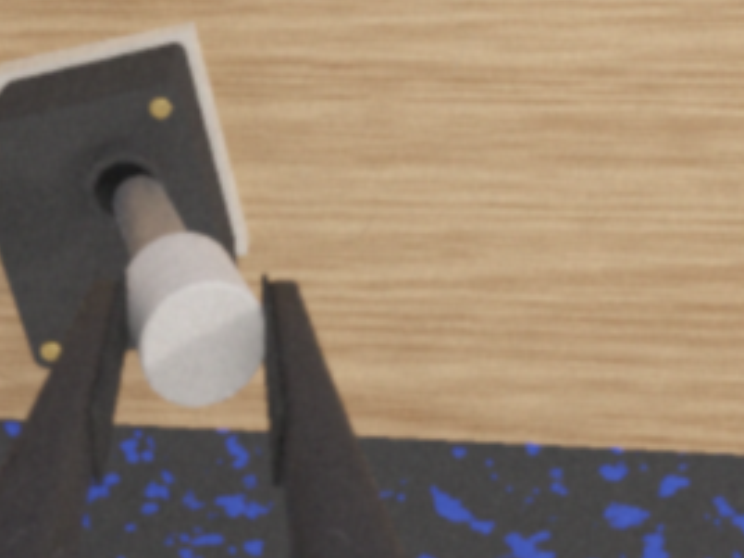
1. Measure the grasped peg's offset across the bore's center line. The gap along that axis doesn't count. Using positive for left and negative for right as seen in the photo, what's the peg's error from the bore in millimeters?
-3 mm

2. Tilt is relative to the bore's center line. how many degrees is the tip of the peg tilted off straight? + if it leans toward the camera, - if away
-8.0°

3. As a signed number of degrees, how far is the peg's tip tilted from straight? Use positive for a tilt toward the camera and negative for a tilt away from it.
-8.0°

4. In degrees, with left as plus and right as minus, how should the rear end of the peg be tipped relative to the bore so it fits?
+13.5°
